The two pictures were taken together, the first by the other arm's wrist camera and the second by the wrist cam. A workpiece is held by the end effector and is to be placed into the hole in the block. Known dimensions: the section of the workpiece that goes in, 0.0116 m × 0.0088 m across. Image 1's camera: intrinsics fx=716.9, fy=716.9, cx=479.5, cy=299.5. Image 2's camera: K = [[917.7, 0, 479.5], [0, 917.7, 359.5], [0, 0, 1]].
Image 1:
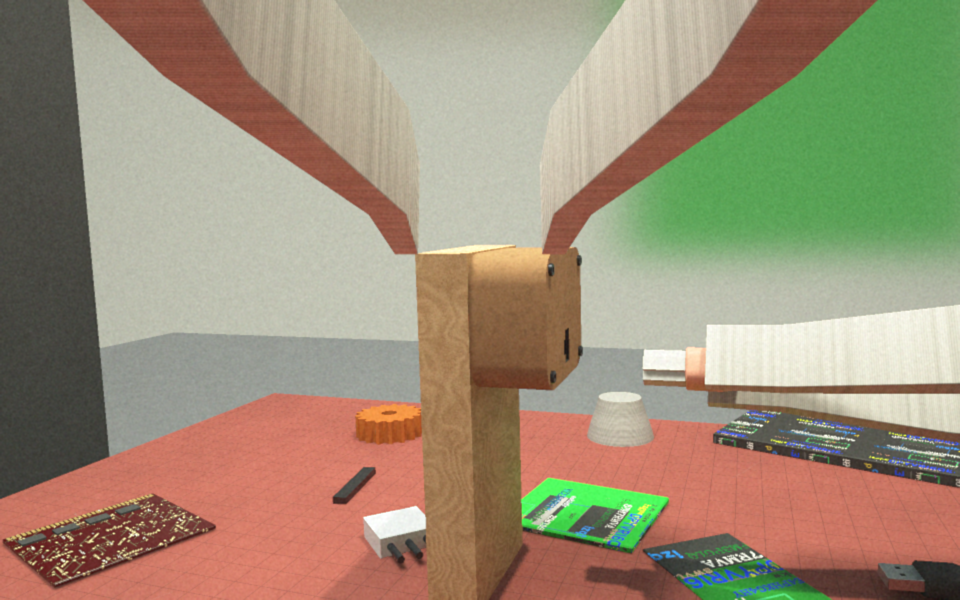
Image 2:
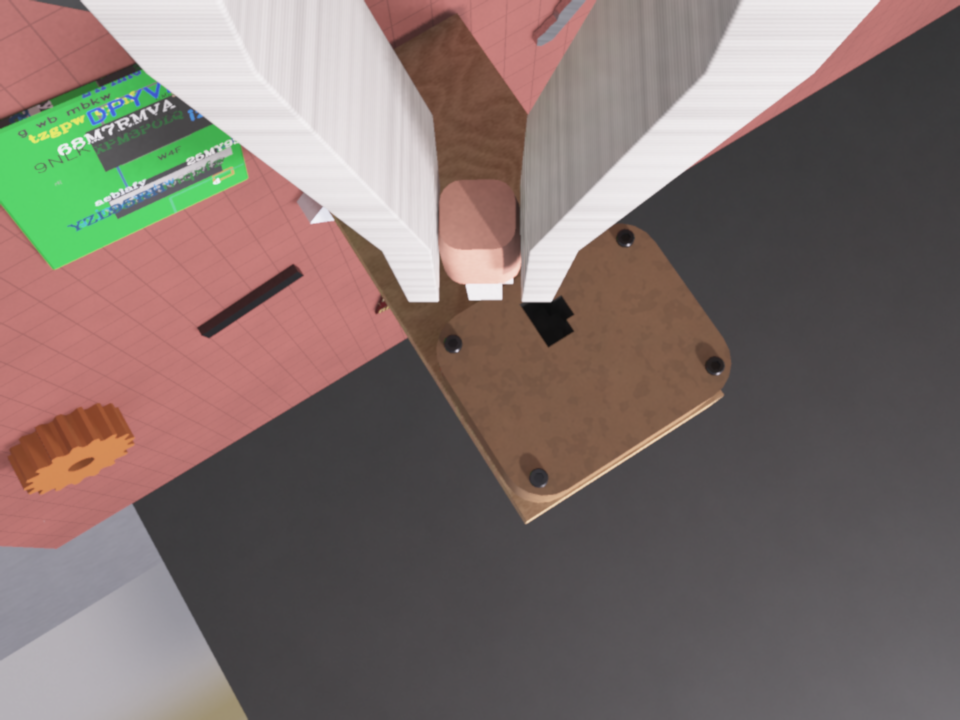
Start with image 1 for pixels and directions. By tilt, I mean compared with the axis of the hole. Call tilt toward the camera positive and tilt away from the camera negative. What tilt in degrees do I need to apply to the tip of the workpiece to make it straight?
-2°
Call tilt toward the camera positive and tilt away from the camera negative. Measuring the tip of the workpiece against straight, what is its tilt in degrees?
+2°
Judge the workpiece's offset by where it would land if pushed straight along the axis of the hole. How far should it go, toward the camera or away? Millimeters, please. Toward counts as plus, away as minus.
+11.8 mm
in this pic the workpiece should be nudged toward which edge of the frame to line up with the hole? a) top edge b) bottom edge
a
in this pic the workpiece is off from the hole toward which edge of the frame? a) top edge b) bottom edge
b
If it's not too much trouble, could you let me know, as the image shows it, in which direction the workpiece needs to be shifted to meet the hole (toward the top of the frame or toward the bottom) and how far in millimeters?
Toward the top of the frame, 7.3 mm
